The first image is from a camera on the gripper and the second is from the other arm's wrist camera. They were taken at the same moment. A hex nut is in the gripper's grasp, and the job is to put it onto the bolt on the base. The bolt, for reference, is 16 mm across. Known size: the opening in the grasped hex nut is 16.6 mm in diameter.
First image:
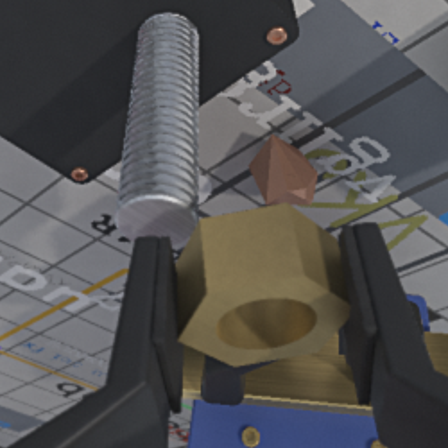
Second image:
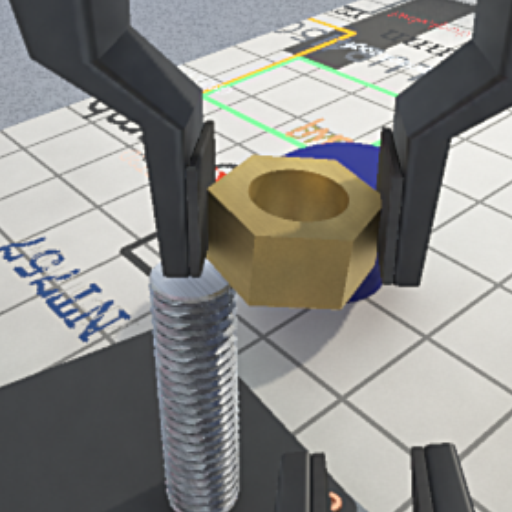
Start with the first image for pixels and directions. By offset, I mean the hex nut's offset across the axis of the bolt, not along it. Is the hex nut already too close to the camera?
No
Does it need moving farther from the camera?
No.
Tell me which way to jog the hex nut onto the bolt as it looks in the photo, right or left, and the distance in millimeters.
Left, 17.8 millimeters
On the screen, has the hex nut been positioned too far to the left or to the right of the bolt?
It has been positioned too far to the right.
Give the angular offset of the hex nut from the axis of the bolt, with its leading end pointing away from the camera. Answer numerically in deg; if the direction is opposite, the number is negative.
-1
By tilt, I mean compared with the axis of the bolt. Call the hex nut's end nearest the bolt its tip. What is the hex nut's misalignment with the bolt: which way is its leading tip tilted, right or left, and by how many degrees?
Left, 5 degrees
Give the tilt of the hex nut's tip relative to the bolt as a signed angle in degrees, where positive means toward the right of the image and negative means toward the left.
-5°
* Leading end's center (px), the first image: (254, 251)
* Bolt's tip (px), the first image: (156, 223)
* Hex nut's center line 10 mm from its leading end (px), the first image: (262, 304)
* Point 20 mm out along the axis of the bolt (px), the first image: (149, 327)
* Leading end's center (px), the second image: (290, 261)
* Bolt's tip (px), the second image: (192, 273)
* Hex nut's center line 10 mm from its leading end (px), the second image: (296, 212)
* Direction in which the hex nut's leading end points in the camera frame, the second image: [-0.11, 0.83, 0.55]
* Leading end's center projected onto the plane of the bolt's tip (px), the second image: (289, 286)
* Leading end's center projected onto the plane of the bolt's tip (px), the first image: (252, 227)
